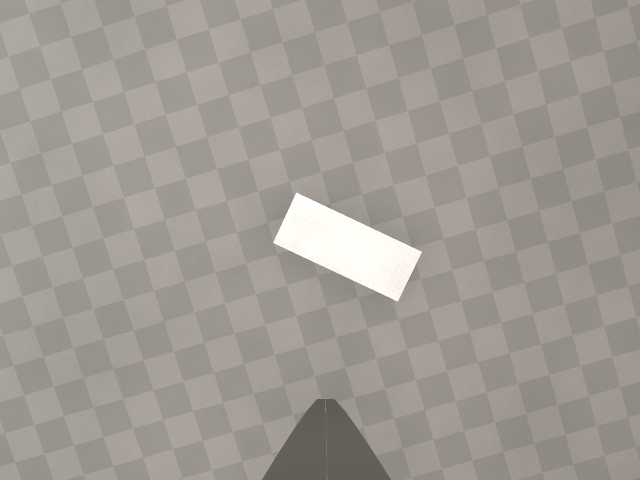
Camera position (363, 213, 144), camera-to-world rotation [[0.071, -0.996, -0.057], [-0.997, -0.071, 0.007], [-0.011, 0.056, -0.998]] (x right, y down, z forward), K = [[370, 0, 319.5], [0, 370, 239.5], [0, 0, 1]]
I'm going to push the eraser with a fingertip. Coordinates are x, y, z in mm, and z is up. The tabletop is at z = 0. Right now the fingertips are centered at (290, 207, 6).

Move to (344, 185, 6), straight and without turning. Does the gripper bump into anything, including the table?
Yes.

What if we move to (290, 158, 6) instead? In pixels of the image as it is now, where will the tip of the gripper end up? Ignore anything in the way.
(455, 420)

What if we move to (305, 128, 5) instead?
(537, 386)

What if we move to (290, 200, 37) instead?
(350, 466)

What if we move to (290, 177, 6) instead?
(404, 417)

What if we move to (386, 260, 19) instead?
(188, 139)
